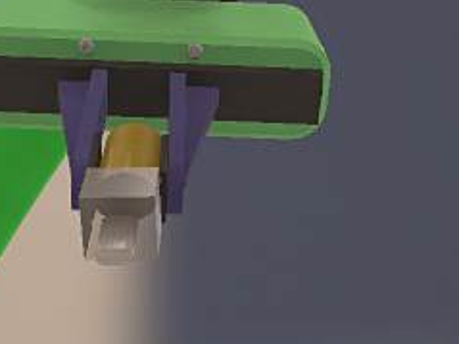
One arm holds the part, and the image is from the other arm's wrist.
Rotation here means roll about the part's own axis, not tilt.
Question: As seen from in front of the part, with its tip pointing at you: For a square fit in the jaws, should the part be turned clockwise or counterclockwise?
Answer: Clockwise
